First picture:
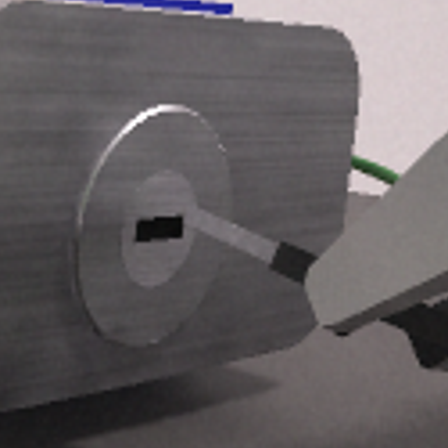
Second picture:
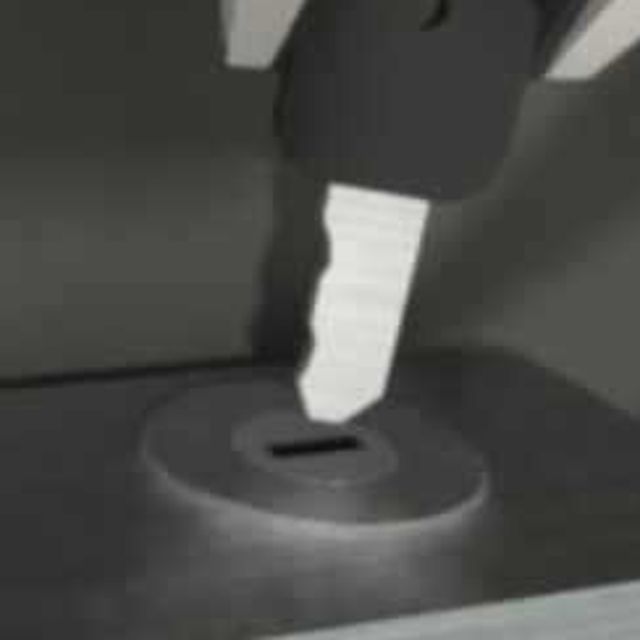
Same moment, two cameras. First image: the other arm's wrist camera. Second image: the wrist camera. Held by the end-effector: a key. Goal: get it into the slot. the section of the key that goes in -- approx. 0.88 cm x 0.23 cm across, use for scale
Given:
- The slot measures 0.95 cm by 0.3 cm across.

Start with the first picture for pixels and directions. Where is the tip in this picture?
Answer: x=193, y=216

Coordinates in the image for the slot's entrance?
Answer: x=159, y=228

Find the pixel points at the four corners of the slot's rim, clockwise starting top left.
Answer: x=137, y=219, x=184, y=214, x=181, y=237, x=134, y=243

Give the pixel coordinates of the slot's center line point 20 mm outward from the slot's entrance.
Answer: x=291, y=261

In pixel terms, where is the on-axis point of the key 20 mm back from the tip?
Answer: x=306, y=268

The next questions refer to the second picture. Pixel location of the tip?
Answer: x=322, y=416

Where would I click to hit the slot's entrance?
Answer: x=314, y=446

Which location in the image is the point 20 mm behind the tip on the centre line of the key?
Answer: x=375, y=194

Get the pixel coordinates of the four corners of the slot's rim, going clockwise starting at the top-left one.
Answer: x=259, y=445, x=350, y=434, x=368, y=448, x=276, y=459

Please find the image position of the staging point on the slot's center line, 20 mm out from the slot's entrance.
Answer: x=344, y=236

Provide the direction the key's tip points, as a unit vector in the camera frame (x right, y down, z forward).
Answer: [-0.18, 0.96, 0.22]

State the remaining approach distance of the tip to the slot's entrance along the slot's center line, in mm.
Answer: 4.1 mm

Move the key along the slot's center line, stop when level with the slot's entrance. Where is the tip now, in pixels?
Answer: x=316, y=459

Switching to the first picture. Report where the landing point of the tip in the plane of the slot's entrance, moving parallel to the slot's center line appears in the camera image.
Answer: x=168, y=210

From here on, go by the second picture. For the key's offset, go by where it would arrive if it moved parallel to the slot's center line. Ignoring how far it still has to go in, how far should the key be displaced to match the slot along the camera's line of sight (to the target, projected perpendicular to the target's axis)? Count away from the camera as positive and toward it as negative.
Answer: +2.6 mm

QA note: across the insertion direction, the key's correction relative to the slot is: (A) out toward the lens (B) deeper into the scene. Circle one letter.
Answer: B

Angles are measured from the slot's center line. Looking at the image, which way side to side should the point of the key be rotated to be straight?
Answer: Right

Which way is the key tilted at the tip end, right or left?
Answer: Left

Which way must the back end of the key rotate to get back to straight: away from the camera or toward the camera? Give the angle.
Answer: Toward the camera, 11°

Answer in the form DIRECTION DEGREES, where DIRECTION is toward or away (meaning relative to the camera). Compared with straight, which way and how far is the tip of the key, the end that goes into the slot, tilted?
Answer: toward 11

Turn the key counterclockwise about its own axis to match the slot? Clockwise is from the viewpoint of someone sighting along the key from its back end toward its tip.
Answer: yes

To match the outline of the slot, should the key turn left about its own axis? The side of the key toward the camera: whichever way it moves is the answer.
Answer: no

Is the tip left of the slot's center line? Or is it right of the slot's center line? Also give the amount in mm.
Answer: 0.3 mm right
